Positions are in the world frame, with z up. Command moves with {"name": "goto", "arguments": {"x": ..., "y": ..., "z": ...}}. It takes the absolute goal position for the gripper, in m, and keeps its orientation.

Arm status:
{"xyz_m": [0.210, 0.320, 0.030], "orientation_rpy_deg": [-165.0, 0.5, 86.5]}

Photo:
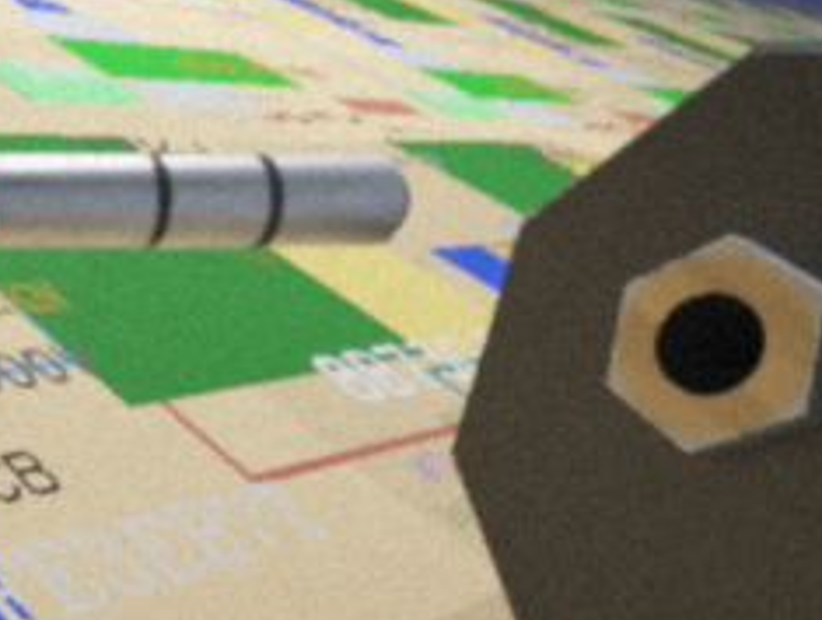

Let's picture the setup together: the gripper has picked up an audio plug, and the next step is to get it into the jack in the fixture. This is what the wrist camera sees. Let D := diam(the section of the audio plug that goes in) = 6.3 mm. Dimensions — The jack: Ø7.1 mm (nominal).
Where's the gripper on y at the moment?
0.320 m
